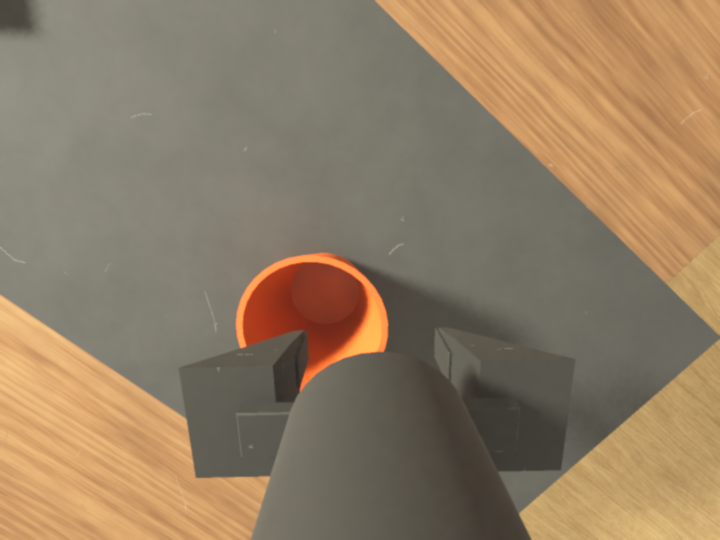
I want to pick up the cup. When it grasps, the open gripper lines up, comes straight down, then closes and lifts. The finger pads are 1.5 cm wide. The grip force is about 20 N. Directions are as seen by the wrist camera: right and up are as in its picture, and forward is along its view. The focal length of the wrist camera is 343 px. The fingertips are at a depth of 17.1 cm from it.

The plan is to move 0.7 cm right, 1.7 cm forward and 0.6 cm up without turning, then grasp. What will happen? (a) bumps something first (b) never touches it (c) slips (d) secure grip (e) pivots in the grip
b

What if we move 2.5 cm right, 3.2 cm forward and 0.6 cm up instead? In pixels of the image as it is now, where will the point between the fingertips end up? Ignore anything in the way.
[411, 321]

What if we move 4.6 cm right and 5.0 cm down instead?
[463, 443]

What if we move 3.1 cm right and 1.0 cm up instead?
[434, 323]

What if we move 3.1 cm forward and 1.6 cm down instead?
[369, 359]
